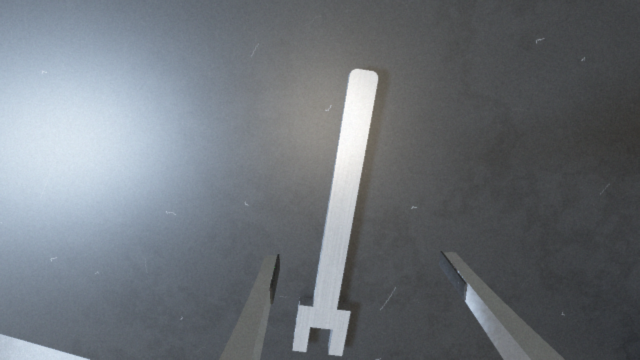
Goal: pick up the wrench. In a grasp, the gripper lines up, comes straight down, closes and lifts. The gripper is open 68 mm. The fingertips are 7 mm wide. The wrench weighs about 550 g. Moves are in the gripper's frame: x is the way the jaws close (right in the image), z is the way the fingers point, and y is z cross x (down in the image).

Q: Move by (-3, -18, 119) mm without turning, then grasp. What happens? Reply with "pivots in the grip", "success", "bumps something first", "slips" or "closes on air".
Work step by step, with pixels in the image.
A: Open fingertips: (290, 161) and (381, 159)
Their height above the table: 20 mm
Way in: clear.
Between the pads: nothing. They close 8 mm short of it.
Answer: closes on air
